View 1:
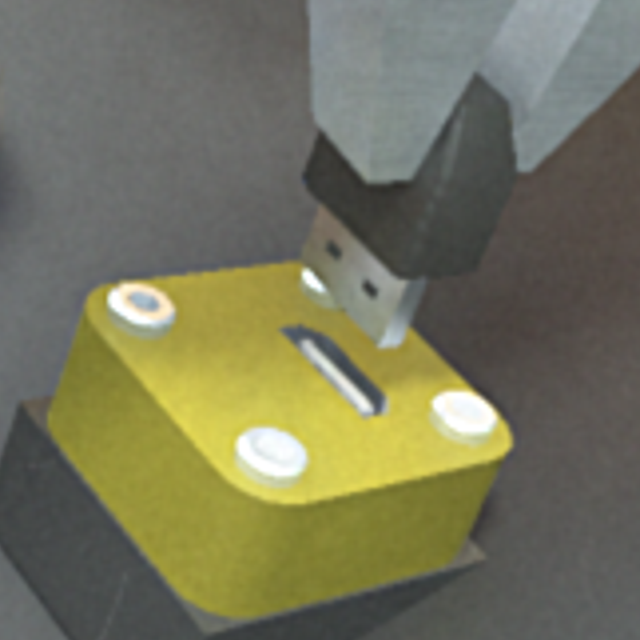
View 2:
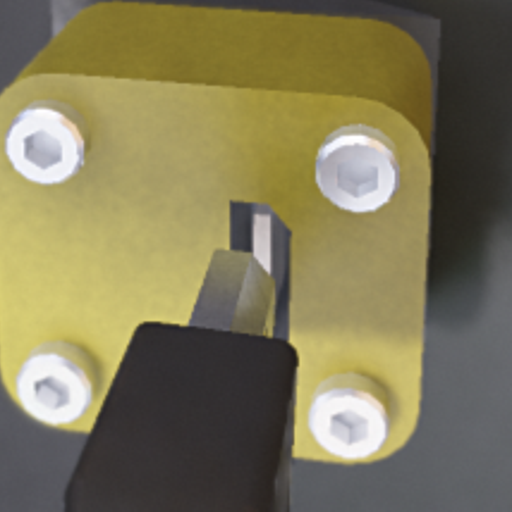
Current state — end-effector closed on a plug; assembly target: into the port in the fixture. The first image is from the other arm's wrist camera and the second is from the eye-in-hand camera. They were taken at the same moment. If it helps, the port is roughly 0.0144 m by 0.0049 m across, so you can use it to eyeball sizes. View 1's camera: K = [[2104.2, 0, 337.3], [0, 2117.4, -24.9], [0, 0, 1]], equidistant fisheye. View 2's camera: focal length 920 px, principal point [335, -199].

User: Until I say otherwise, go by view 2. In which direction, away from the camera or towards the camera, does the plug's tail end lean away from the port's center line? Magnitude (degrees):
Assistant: 0 deg
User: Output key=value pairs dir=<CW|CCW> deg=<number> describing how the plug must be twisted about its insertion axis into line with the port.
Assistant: dir=CCW deg=2
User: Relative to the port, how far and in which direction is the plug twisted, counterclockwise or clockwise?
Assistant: It's twisted 2° clockwise.
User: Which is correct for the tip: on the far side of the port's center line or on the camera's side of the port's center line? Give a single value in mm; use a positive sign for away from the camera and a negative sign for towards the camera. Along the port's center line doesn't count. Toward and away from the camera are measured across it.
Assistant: -1.3
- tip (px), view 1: [354, 303]
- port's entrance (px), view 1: [338, 368]
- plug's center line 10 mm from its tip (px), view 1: [389, 218]
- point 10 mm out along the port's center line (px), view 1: [373, 287]
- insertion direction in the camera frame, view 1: [-0.33, 0.87, 0.37]
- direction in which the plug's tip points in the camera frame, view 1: [-0.33, 0.87, 0.37]
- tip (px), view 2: [242, 334]
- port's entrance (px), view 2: [260, 283]
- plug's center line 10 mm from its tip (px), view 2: [209, 455]
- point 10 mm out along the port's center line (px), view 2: [233, 383]
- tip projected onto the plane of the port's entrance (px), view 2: [260, 268]
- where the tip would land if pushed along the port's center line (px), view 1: [331, 360]
